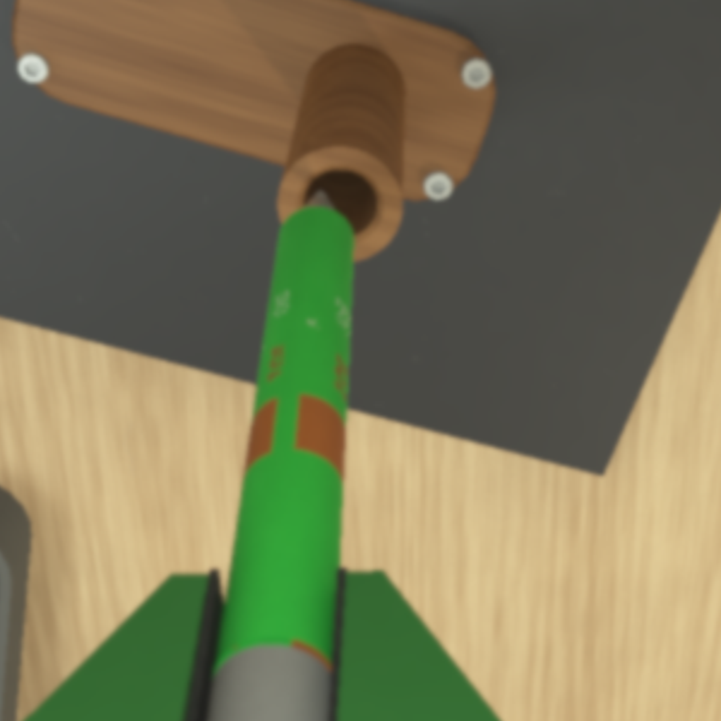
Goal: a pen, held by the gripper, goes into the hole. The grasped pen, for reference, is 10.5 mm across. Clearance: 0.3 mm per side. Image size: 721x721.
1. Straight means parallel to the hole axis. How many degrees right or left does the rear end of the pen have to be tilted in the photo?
2° left.
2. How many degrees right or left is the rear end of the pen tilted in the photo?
2° right.
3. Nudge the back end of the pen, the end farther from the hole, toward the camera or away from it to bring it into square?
Toward the camera
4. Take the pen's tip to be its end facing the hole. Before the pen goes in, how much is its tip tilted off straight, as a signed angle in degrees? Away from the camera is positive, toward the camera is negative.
-2°
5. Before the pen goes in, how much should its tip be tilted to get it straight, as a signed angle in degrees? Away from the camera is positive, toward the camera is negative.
+2°
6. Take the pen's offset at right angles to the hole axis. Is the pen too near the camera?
Yes
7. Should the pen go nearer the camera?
No
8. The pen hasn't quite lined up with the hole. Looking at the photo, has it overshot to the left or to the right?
It has overshot to the left.
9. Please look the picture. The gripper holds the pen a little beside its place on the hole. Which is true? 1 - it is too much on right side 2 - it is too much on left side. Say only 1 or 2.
2
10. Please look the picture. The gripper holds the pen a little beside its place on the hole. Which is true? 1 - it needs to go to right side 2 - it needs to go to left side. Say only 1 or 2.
1
